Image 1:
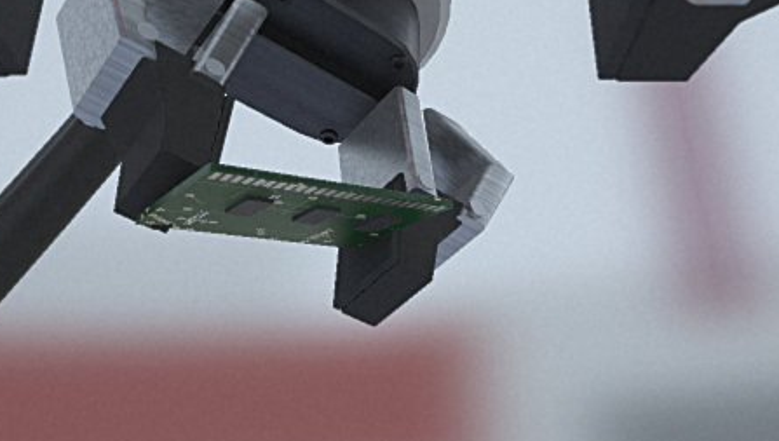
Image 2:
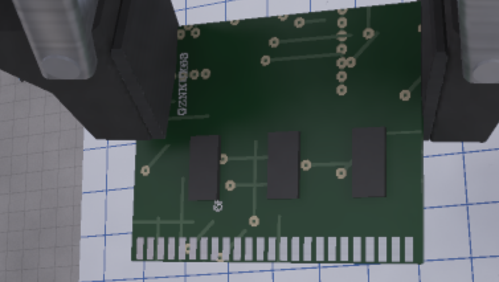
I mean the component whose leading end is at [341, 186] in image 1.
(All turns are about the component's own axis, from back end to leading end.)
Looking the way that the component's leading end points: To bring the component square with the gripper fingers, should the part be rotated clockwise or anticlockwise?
Anticlockwise
